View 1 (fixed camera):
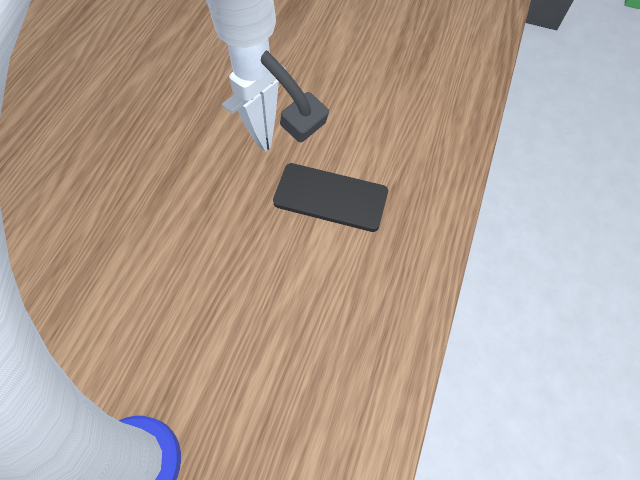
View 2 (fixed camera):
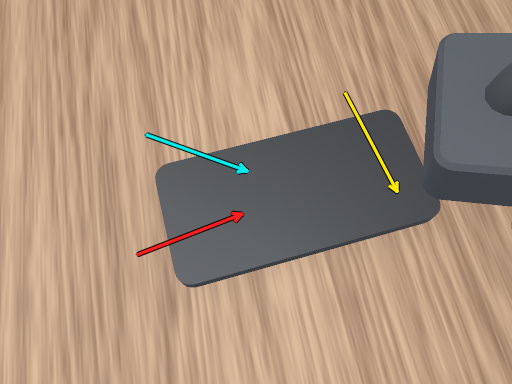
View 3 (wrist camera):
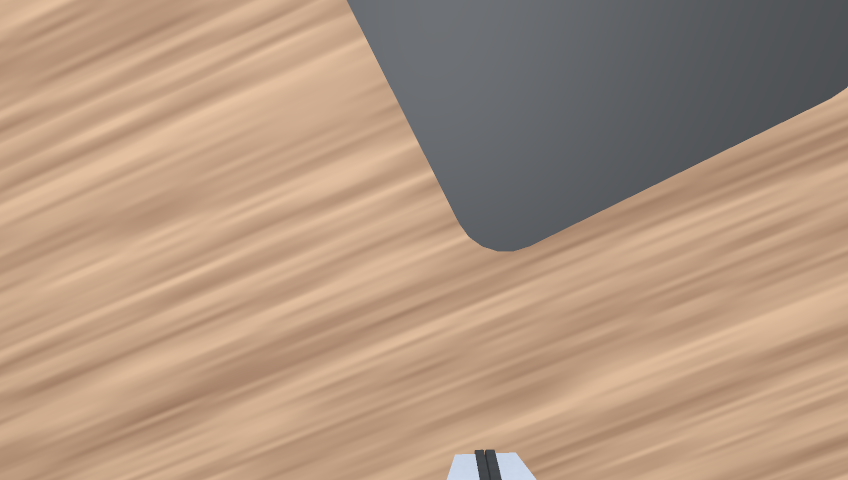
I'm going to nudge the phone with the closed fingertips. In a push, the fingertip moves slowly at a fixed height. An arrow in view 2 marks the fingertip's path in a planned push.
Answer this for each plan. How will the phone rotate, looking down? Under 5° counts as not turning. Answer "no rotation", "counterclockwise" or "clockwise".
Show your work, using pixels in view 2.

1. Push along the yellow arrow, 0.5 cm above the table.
Center of mass: (295, 192)
Path: (345, 93) to (397, 191)
Looking along the push, its line passes 5.3 cm left of the center of mass.
Pushing on the left turns it clockwise.
Answer: clockwise
